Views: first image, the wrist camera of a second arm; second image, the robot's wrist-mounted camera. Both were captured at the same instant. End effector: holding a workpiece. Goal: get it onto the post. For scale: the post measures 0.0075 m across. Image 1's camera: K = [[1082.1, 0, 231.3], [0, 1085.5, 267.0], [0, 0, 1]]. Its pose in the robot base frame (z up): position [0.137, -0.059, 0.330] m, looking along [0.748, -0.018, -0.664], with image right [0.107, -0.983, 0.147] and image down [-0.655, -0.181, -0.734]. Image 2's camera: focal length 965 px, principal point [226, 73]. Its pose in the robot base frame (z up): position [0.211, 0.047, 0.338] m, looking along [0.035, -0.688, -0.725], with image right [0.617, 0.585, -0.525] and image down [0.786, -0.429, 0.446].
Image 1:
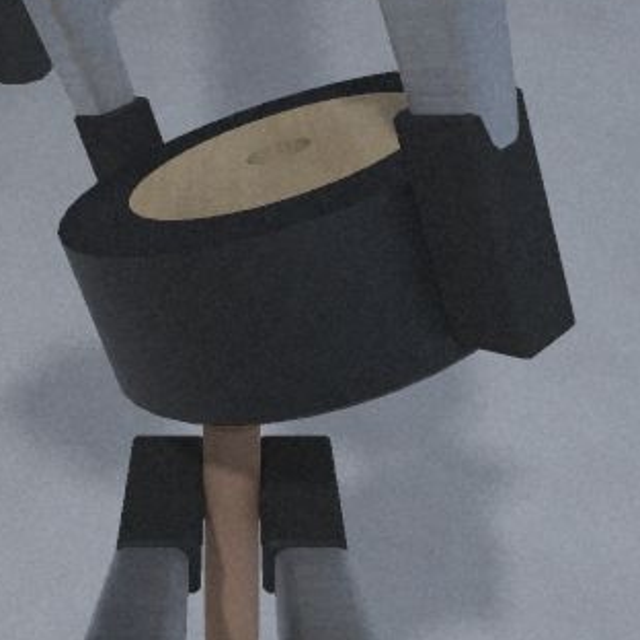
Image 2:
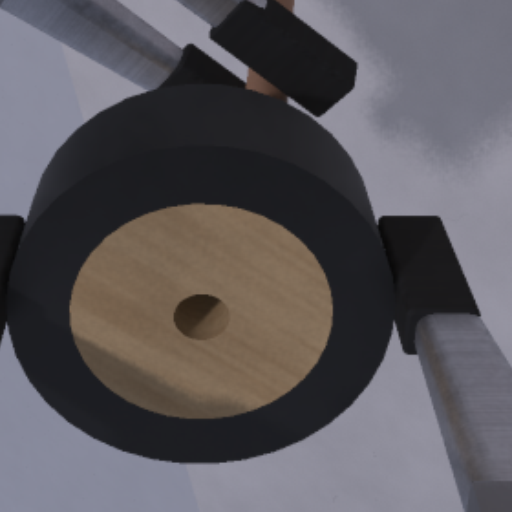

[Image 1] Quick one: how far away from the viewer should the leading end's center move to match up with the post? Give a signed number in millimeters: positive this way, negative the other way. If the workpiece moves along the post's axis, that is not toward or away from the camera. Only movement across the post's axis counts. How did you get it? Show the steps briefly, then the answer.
Image 1: leading end at [327, 304], post at [231, 421]
Image 2: leading end at [201, 237], post at [263, 131]
Let g be the gap along the axis, d the offset away from image 1's camera, and s the offset to the right in image 1
s ≈ 11.9 mm
In image 1 it looks 14.3 mm out along the axis: 0.92 g + 0.4 d - 0.02 s = 14.3
In image 2 it looks -8.3 mm across the axis (right is positive): 0.8 d - 0.6 s = -8.3
Solving: g = 16.4 mm, d = -1.5 mm
Answer: 1.5
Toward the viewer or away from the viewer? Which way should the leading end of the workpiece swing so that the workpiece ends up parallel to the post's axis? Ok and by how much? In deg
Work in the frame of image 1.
6 deg toward
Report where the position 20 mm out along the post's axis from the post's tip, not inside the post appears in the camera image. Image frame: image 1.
[231, 272]
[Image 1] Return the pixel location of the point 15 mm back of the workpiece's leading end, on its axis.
[292, 193]
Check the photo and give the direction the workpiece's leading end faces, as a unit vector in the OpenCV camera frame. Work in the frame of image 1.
[0.31, 0.89, 0.34]
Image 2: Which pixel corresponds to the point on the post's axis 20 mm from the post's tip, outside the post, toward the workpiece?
[255, 224]
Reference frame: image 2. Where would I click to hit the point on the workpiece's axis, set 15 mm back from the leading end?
[201, 294]
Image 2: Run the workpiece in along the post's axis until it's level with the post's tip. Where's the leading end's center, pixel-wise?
[212, 162]
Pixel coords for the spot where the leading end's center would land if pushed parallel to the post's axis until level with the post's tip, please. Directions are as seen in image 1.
[324, 428]
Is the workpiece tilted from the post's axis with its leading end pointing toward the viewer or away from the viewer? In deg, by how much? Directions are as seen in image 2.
18 deg away
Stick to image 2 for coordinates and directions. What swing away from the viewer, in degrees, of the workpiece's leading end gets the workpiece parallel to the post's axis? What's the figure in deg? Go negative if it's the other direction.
-18
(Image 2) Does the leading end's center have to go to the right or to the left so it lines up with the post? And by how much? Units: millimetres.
8.0 mm right
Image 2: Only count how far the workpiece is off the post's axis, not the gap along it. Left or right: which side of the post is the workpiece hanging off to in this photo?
left
